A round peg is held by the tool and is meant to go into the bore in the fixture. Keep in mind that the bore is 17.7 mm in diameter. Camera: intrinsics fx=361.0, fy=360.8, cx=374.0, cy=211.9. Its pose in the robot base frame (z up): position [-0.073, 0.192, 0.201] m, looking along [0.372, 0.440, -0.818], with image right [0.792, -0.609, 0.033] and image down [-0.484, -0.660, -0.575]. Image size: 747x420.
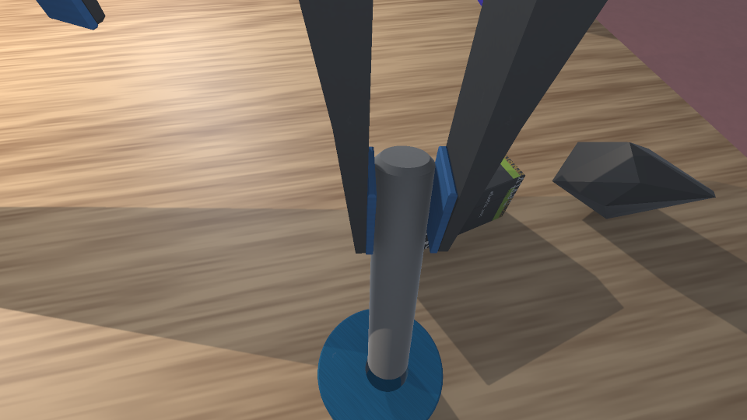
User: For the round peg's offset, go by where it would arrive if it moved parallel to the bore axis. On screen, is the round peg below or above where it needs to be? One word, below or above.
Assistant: above
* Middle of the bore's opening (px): x=386, y=368
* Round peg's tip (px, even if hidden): x=387, y=362
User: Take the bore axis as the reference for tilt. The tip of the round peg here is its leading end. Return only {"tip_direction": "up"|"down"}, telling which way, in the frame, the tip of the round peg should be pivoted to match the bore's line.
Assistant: {"tip_direction": "up"}
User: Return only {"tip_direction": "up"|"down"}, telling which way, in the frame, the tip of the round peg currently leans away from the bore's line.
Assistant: {"tip_direction": "down"}
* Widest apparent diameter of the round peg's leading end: 32 px
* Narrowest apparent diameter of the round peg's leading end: 29 px
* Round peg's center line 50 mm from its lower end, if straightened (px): x=398, y=322
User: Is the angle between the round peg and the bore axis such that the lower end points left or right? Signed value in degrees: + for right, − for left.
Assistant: 0
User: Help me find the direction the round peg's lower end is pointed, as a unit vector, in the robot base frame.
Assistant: [-0.21, -0.27, -0.94]
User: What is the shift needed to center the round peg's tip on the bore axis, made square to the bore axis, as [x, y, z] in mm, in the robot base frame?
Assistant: [-0.6, -0.7, 0.0]
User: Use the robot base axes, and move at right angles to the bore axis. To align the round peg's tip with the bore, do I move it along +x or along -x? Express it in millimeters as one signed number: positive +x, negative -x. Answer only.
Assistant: -1
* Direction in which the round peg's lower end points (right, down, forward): [-0.03, 0.82, 0.57]
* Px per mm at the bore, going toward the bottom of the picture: 2.6
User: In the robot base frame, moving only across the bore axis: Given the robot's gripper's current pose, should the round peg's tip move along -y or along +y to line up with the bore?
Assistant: -y
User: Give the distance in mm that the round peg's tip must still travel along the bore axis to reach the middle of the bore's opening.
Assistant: Hard to tell from nearly end-on: probably 0 to 15 mm. A look from the side would settle it.
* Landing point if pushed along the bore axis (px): x=386, y=365
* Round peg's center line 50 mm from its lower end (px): x=395, y=272
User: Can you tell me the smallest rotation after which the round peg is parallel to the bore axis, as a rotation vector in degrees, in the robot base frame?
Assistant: [16, -12, 0]
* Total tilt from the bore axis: 20°
